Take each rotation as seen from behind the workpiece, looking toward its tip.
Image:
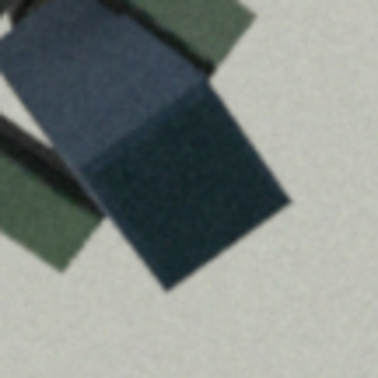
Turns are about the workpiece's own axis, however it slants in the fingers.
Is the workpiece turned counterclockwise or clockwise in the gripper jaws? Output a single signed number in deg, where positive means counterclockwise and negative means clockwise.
18
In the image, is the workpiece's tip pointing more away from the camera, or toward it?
Toward
